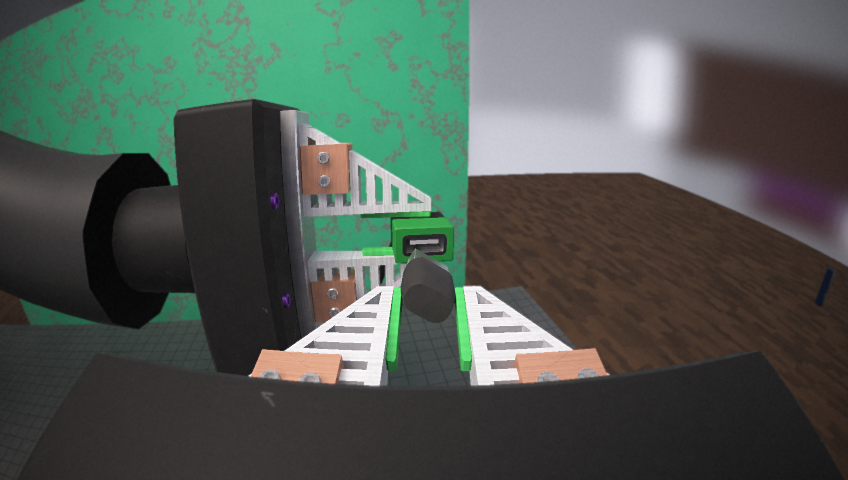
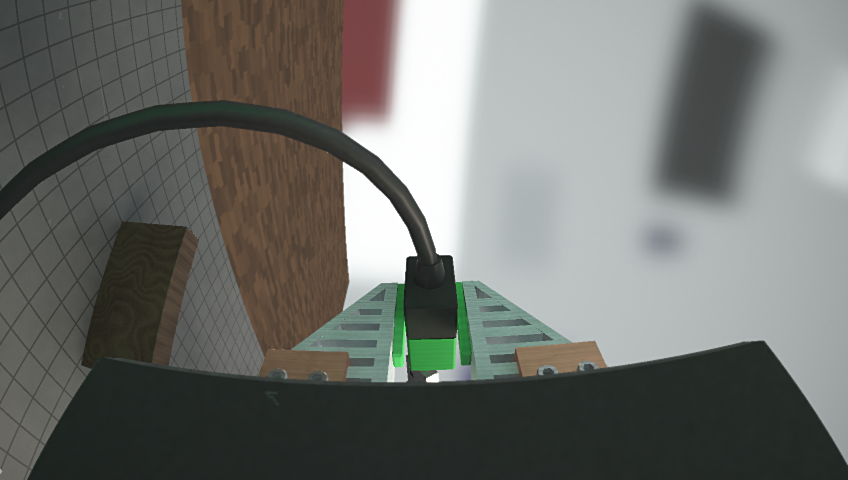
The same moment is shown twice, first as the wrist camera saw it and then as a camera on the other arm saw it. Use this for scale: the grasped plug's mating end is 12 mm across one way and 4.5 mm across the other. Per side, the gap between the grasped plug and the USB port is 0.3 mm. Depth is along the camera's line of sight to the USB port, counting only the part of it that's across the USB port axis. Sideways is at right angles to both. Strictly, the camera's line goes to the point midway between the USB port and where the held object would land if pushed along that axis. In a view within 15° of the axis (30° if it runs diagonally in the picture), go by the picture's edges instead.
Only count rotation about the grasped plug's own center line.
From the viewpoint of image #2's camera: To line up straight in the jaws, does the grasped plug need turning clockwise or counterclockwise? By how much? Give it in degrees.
clockwise, 31°

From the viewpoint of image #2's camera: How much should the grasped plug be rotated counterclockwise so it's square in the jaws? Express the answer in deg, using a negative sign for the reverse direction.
-31

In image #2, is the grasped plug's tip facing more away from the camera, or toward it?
toward

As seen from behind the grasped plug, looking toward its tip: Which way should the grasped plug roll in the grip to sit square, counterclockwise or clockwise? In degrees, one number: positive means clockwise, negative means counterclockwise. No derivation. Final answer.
-31
